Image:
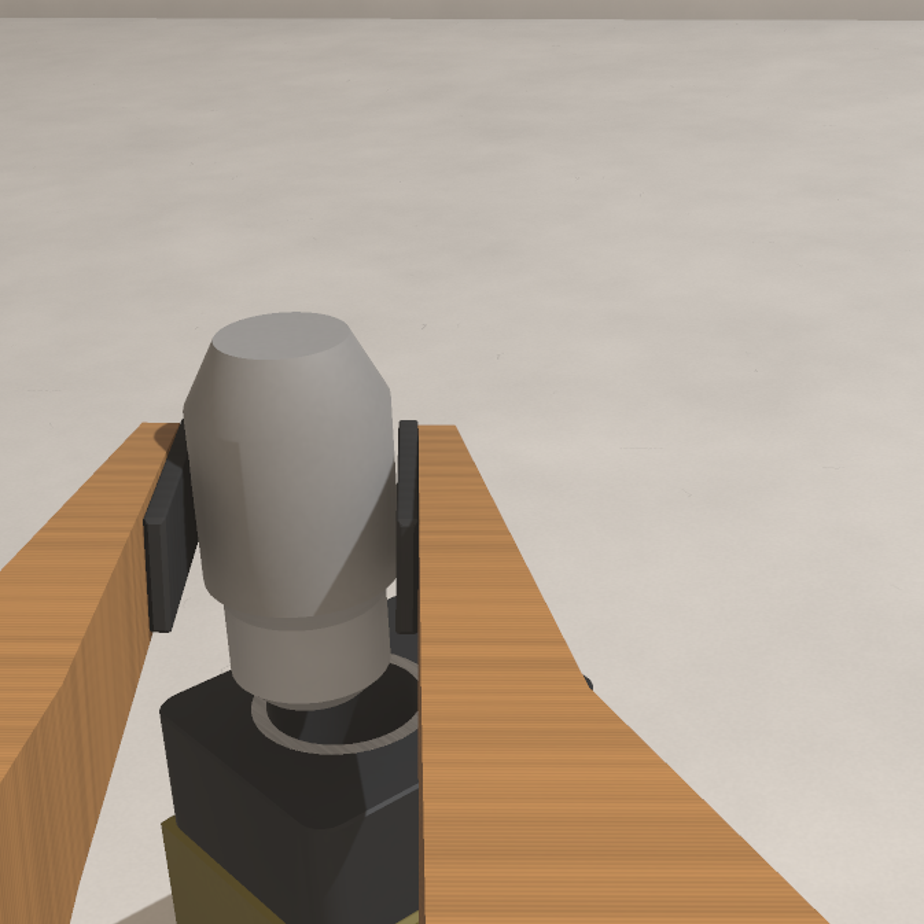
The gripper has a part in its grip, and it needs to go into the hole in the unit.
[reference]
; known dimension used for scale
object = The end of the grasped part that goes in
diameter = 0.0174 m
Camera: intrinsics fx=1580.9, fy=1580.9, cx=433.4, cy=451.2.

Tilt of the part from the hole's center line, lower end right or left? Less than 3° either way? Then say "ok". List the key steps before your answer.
Lower end at [312, 679]
30 mm back along its center line: [289, 429]
If it were straight, that would be at [287, 429]
The difference has a component of 2.9 px right
At about 9.84 px/mm, that's 2.9 / 9.84 = 0.3 mm
Its tail end leans asin(0.3 / 30) = 1° that way, so its lower end points left
Answer: ok
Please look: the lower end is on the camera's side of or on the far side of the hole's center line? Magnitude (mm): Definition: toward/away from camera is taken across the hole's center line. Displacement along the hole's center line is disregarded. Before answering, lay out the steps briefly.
Lower end at [312, 679], hole at [344, 699]
Gap along the axis ≈ 6.2 mm
Pushed straight in, it lands at [317, 726]
Its miss has a component of 24.1 px towards the camera
Scale that way ≈ 4.94 px/mm
Offset = 24.1 / 4.94 = 4.9 mm
Answer: camera's side, 4.9 mm
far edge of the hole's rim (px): [339, 658]
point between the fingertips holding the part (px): [301, 469]
